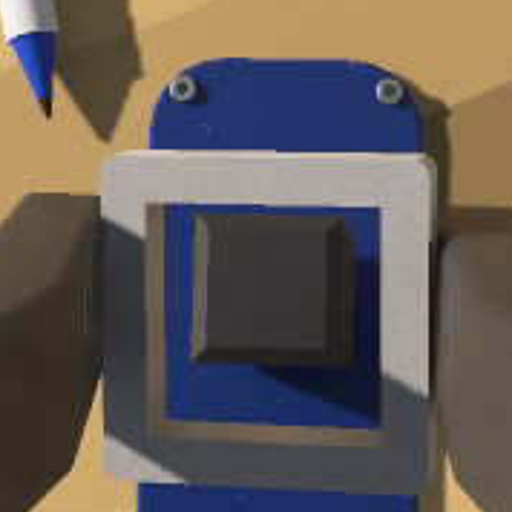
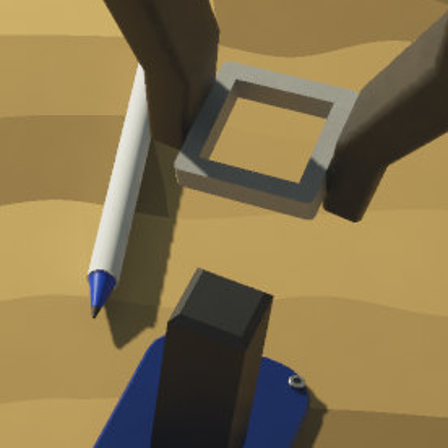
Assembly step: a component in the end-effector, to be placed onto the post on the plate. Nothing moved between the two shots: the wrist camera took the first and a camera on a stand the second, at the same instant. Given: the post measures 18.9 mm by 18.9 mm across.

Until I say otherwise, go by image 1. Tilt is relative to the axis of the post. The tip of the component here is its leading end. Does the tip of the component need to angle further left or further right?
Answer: Further left

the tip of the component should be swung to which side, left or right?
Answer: left

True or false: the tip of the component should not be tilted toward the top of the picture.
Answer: True

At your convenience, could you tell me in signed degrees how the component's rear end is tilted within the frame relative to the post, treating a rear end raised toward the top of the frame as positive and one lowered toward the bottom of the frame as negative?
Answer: -12°

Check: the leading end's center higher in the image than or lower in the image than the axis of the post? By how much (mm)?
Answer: lower, 4.7 mm

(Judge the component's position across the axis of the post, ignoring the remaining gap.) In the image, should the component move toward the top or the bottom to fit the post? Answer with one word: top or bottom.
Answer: top

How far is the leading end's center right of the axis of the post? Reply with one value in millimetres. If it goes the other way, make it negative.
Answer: 5.3

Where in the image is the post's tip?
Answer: (266, 288)

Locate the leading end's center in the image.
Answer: (276, 311)

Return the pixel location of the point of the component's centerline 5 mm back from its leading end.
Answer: (265, 321)

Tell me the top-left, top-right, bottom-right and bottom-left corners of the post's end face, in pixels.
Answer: (209, 228), (327, 230), (324, 349), (205, 347)

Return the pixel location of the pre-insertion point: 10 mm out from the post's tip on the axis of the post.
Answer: (259, 284)

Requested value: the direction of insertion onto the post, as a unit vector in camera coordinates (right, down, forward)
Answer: [0.07, 0.13, 0.99]

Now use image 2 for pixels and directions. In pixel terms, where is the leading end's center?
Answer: (268, 148)

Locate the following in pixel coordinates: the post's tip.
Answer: (221, 302)

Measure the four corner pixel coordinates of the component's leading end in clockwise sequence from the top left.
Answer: (226, 78), (361, 110), (313, 222), (175, 185)

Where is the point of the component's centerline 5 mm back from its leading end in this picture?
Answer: (266, 133)

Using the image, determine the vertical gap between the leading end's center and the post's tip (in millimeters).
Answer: 56.4 mm

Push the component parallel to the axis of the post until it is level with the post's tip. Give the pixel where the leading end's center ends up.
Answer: (237, 325)

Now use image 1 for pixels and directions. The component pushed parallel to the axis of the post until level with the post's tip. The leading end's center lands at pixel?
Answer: (308, 326)
